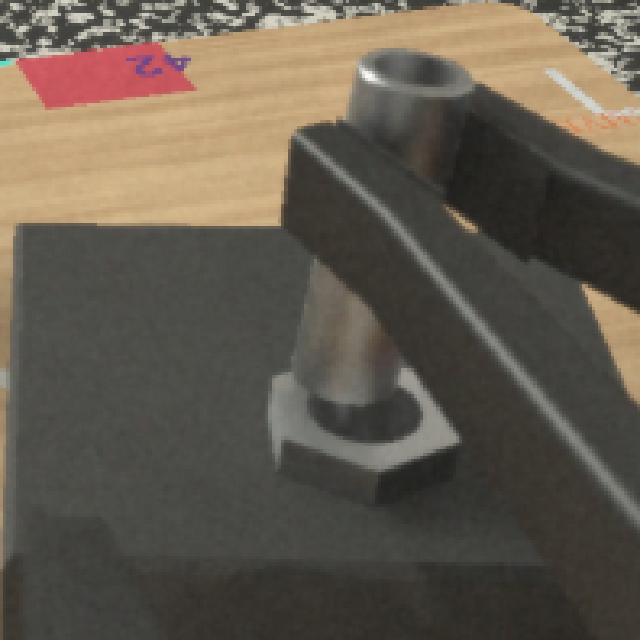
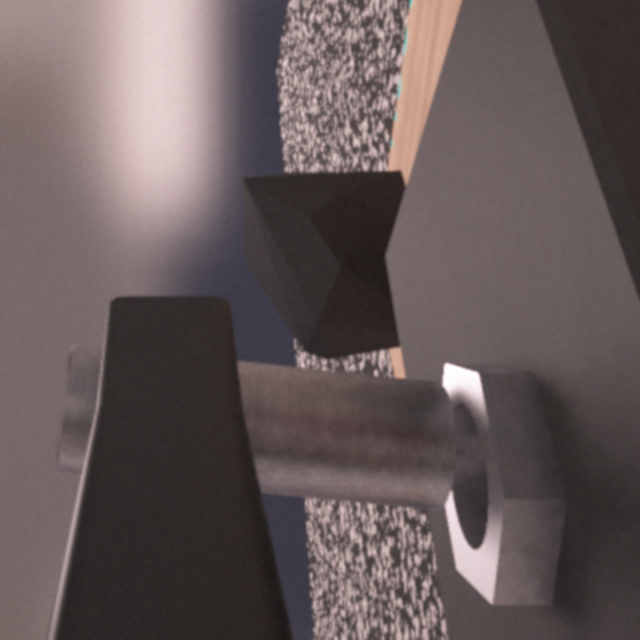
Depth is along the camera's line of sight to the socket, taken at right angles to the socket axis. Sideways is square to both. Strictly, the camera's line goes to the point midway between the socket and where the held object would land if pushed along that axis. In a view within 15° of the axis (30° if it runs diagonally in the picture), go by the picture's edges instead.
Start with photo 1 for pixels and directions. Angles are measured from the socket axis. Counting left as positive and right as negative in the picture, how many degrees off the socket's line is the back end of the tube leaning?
-4°

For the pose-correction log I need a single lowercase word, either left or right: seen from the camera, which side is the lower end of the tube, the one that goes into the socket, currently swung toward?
left

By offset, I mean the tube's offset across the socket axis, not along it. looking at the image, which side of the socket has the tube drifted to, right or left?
left

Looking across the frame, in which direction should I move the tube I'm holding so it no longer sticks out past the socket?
To the right.

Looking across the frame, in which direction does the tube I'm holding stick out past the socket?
To the left.

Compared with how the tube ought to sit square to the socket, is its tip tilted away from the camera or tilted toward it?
Toward it

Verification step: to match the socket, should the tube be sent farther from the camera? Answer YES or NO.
NO

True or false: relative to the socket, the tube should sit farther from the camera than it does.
False

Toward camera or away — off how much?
4 mm away from the camera.
